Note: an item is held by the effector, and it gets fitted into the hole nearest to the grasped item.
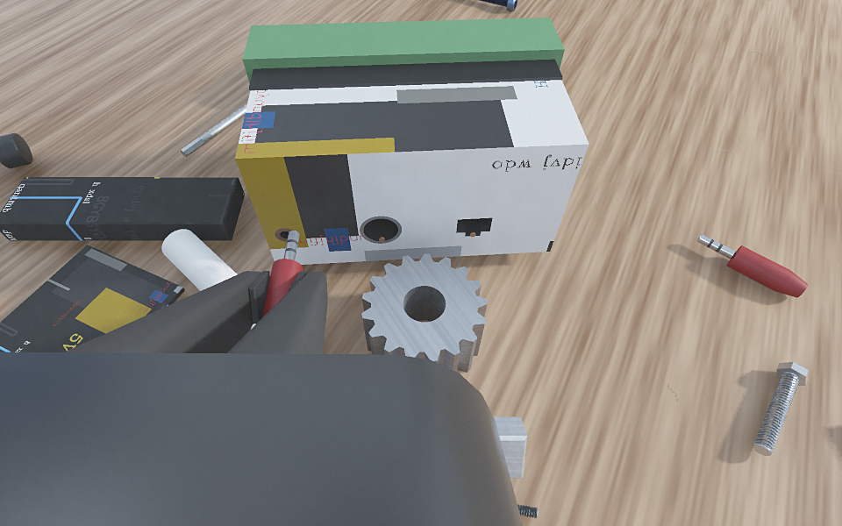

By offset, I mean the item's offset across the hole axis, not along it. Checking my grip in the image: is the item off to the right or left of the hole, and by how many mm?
Right, 3 mm
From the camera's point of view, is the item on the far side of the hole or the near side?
The near side
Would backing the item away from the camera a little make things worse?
No
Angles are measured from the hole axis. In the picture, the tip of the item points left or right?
right
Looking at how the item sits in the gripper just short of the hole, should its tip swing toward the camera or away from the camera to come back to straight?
Its tip should swing 2° away from the camera.
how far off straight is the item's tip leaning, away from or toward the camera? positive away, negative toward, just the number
-2°
